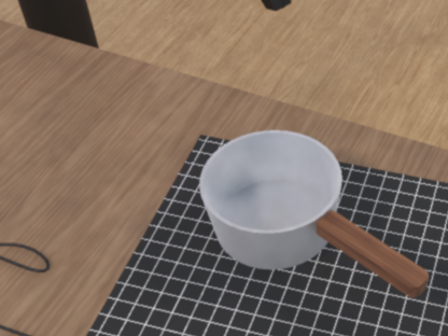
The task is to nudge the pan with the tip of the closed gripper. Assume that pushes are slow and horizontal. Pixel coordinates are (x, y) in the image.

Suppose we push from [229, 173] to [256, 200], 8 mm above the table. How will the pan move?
It slides along with almost no turn.
